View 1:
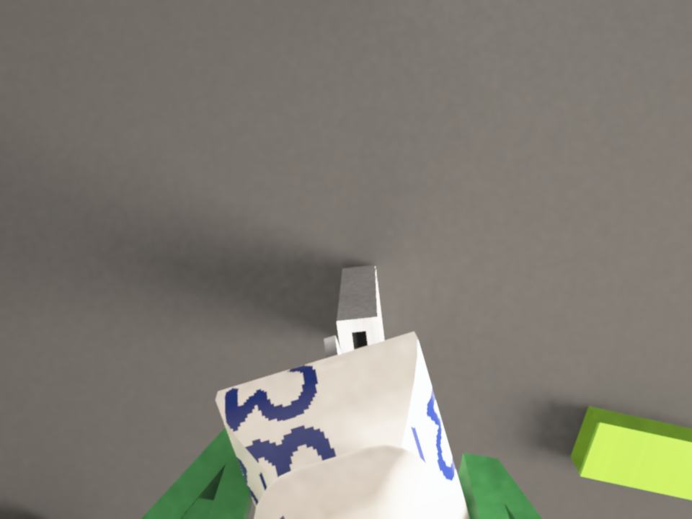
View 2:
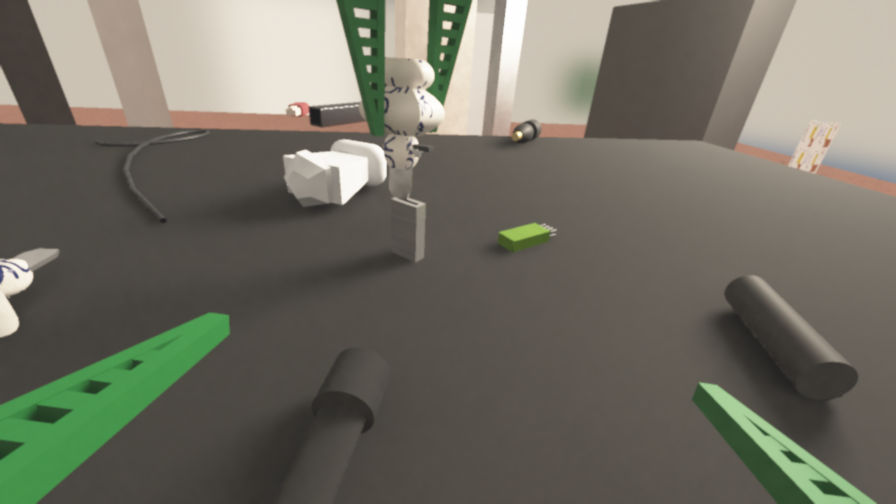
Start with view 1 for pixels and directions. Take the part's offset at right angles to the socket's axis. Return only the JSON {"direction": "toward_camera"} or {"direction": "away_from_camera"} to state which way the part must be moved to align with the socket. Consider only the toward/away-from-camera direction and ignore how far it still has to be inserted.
{"direction": "away_from_camera"}

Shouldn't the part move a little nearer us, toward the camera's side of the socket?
No

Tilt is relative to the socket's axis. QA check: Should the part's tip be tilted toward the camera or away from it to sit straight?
The tip should be tilted 4° toward the camera.

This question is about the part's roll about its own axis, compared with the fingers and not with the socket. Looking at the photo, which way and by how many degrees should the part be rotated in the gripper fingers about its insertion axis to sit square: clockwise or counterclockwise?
clockwise, 25°

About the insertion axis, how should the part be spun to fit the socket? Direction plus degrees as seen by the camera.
CW 9°

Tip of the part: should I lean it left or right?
Right.

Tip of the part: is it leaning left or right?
Left.

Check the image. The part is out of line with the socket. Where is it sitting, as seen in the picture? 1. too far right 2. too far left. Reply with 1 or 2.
2
